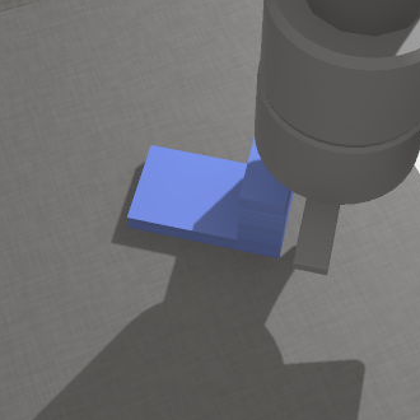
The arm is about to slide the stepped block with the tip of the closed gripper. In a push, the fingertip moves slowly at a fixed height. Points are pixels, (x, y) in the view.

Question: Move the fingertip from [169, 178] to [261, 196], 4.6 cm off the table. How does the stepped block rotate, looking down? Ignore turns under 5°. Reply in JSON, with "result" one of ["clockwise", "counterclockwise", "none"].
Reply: {"result": "counterclockwise"}
